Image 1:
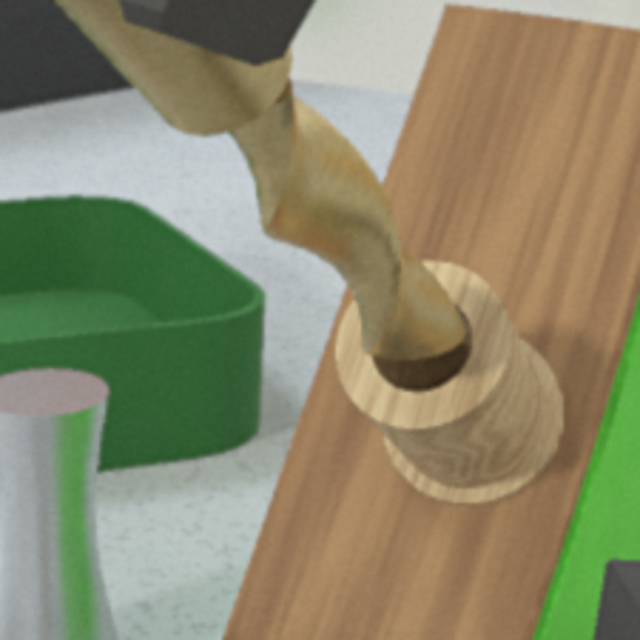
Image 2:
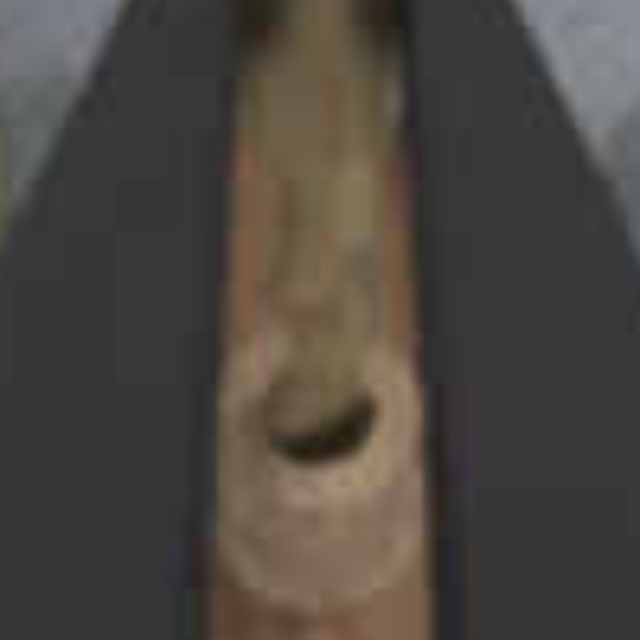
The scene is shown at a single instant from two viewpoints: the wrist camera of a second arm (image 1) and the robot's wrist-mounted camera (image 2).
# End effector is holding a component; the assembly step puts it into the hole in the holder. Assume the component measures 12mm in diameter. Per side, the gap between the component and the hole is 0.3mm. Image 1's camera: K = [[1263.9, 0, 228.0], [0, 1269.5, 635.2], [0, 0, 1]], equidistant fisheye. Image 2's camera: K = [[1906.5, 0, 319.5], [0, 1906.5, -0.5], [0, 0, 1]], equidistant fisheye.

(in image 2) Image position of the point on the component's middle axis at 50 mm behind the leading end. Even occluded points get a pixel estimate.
[318, 150]
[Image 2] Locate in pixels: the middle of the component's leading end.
[317, 403]
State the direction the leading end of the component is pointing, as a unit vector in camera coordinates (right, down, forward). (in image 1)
[0.40, 0.17, 0.90]
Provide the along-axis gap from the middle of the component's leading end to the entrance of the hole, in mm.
2 mm
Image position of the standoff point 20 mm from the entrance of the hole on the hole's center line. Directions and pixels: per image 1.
[371, 272]
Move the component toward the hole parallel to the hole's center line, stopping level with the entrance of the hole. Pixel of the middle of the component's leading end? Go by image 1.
[420, 344]
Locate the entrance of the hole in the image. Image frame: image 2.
[317, 412]
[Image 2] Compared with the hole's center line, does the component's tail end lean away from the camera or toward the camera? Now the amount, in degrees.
Toward, 0.3°
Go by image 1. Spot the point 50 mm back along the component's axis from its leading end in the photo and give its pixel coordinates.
[255, 117]
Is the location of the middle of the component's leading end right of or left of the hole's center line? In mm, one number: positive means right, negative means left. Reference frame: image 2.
0
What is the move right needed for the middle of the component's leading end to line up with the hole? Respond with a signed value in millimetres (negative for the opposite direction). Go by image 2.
0
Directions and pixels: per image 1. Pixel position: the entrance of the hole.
[421, 342]
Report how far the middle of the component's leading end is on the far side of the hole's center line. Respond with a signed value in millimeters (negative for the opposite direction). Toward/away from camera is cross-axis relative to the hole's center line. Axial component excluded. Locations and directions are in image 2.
0
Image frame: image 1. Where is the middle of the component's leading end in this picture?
[416, 338]
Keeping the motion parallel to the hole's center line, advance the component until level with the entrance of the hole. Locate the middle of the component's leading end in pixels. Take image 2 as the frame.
[317, 410]
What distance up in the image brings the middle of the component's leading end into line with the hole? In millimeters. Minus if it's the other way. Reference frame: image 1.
0
